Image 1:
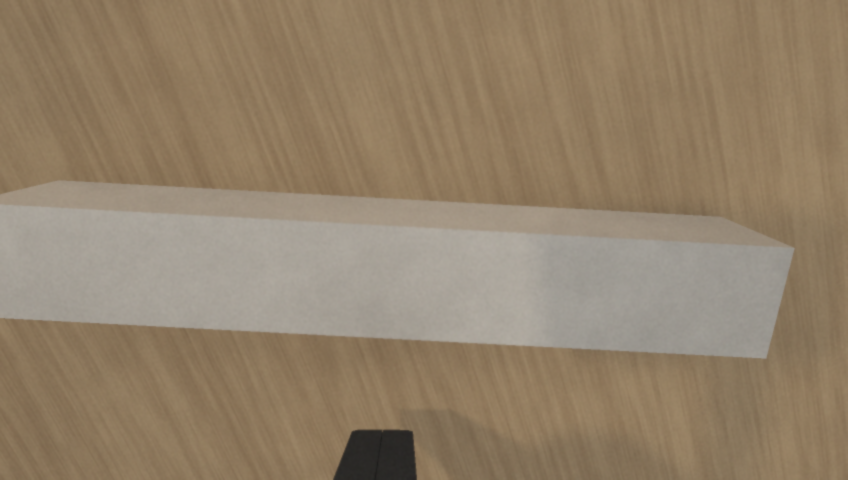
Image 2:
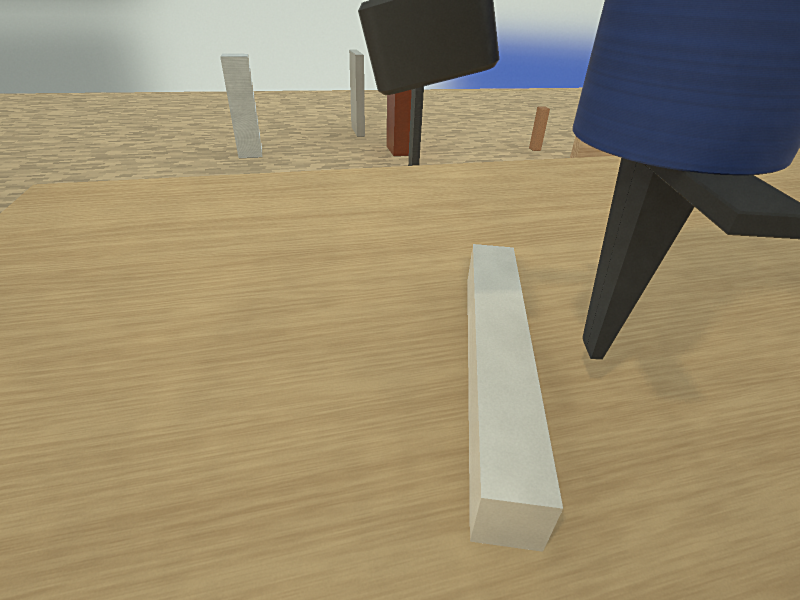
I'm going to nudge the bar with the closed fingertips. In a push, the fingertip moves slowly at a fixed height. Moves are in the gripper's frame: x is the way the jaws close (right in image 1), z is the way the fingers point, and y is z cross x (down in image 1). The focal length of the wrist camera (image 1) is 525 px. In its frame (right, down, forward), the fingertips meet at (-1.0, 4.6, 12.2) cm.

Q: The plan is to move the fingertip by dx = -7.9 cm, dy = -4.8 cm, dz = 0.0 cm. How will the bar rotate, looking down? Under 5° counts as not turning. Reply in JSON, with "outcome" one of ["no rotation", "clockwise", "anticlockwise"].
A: {"outcome": "clockwise"}
